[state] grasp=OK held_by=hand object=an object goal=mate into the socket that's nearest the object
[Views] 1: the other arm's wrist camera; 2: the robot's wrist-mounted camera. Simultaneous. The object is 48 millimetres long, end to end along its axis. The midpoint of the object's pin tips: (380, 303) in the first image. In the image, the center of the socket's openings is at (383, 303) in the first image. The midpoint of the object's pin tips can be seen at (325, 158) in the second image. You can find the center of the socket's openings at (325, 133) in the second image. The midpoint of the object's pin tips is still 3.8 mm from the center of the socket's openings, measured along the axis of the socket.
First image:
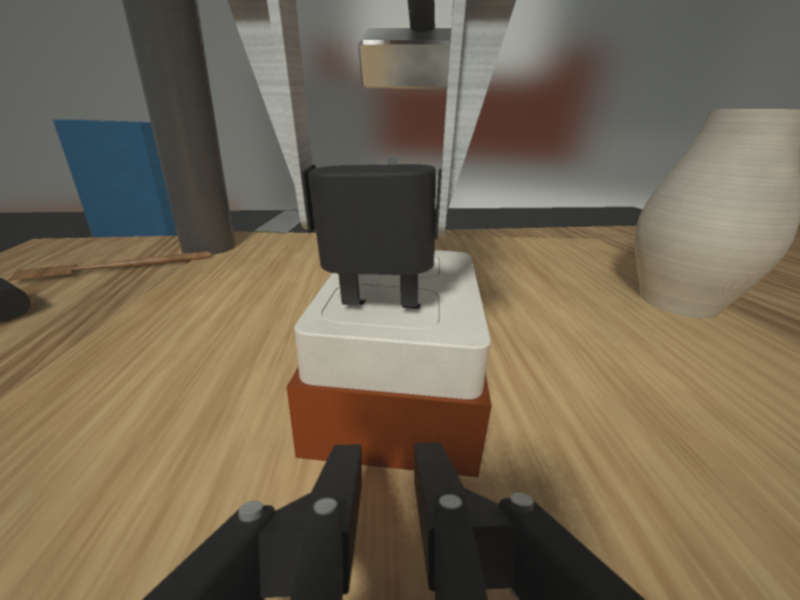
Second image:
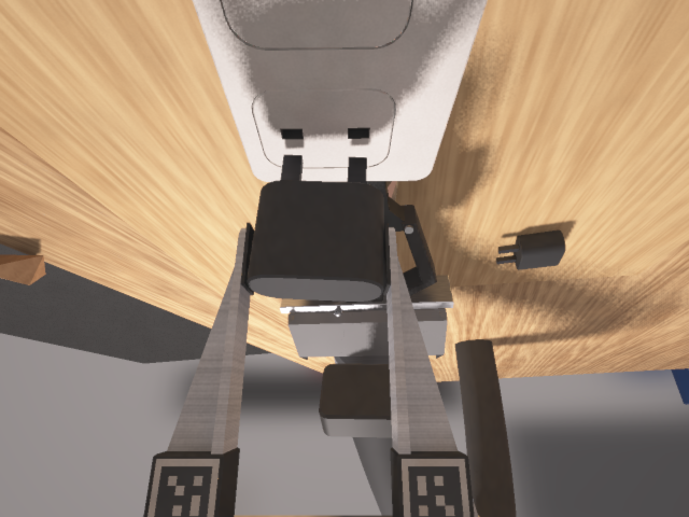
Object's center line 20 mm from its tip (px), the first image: (377, 252)
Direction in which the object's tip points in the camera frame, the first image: [0.03, 0.89, 0.46]
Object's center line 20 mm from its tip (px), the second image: (321, 209)
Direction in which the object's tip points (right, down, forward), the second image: [0.04, -0.92, 0.40]
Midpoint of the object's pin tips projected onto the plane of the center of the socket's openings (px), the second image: (325, 150)
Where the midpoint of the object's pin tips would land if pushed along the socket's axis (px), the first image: (380, 312)
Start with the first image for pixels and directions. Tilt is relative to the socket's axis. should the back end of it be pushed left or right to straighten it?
right
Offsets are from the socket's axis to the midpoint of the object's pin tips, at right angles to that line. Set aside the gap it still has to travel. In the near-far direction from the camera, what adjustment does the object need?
Move it farther from the camera.
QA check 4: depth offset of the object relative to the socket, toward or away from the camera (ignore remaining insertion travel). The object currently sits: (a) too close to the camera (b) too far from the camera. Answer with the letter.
a
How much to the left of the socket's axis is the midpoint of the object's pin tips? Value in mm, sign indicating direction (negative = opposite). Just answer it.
1.3
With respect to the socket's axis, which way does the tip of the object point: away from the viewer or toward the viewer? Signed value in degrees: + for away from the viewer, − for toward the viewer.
1
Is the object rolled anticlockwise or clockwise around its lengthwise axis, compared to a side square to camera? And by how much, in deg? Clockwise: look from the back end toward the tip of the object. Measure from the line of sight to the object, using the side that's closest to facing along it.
10° clockwise
